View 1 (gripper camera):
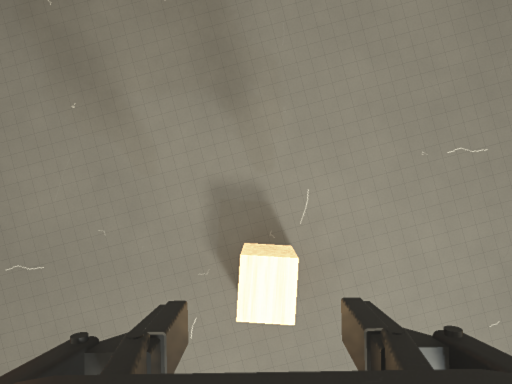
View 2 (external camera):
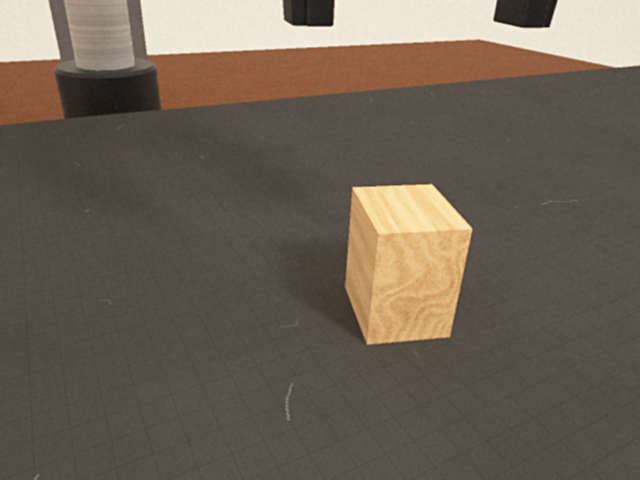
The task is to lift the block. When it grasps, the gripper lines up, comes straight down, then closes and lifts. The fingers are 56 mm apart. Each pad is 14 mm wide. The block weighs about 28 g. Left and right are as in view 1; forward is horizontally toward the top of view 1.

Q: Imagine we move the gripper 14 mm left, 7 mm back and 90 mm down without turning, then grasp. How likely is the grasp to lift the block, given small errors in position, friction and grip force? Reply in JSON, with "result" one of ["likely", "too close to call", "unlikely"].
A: {"result": "unlikely"}

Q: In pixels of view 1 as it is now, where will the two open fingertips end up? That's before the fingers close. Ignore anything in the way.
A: [194, 281] and [285, 279]

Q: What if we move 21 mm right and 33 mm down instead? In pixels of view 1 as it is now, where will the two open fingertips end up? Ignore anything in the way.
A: [247, 297] and [370, 294]

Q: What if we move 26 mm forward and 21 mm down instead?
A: [198, 244] and [330, 241]
